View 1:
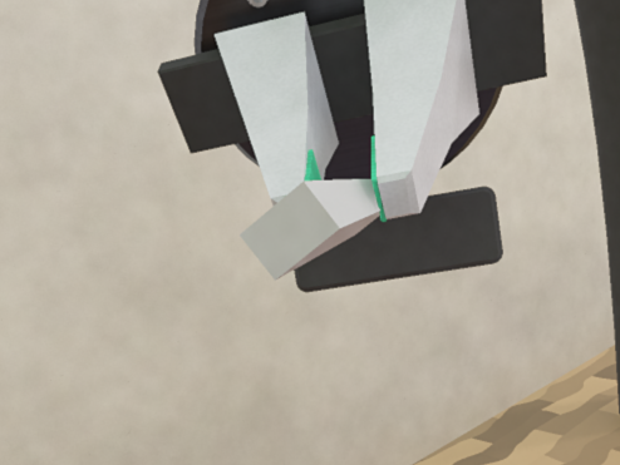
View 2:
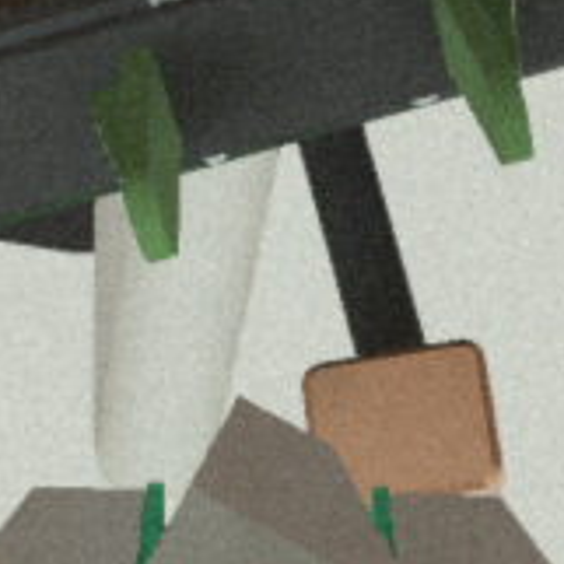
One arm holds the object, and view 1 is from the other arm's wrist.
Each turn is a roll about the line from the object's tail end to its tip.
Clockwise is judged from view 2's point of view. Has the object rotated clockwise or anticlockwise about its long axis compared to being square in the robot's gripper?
Clockwise
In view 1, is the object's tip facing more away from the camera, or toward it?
Toward
